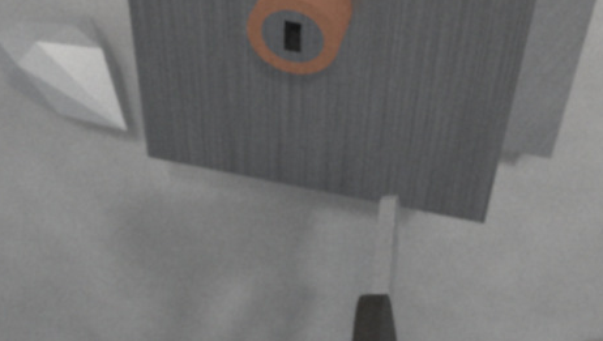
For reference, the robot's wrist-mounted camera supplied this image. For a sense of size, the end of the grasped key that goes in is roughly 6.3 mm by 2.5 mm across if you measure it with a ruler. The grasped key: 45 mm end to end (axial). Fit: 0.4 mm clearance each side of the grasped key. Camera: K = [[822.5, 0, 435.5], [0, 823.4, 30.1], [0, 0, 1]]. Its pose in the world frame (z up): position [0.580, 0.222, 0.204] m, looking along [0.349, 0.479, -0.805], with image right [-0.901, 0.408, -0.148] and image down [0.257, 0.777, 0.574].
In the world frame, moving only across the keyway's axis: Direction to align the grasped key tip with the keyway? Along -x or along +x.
+x
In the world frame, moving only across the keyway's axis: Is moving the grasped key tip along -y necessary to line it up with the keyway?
Yes
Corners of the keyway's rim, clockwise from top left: (284, 20), (301, 23), (300, 52), (284, 49)
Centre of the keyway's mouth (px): (292, 36)
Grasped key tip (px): (391, 199)
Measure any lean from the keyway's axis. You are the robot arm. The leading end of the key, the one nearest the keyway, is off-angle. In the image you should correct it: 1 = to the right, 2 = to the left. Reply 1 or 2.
1
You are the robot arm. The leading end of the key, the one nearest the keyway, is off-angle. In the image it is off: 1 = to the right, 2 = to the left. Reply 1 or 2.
2
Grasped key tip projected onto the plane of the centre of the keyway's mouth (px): (418, 95)
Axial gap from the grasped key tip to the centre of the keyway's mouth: 27.3 mm
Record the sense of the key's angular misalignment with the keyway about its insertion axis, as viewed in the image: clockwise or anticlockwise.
anticlockwise
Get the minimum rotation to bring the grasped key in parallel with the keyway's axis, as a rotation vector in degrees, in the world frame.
[3, 7, 0]
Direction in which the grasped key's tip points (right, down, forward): [0.02, -0.58, 0.82]
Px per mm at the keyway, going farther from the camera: 4.1
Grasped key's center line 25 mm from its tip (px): (380, 329)
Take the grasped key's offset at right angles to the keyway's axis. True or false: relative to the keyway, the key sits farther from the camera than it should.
True
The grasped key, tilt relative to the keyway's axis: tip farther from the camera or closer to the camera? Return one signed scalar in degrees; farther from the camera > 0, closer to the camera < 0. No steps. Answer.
3
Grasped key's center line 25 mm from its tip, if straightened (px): (357, 328)
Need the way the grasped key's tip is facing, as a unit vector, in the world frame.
[0.12, -0.05, -0.99]
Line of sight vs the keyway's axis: 40 degrees
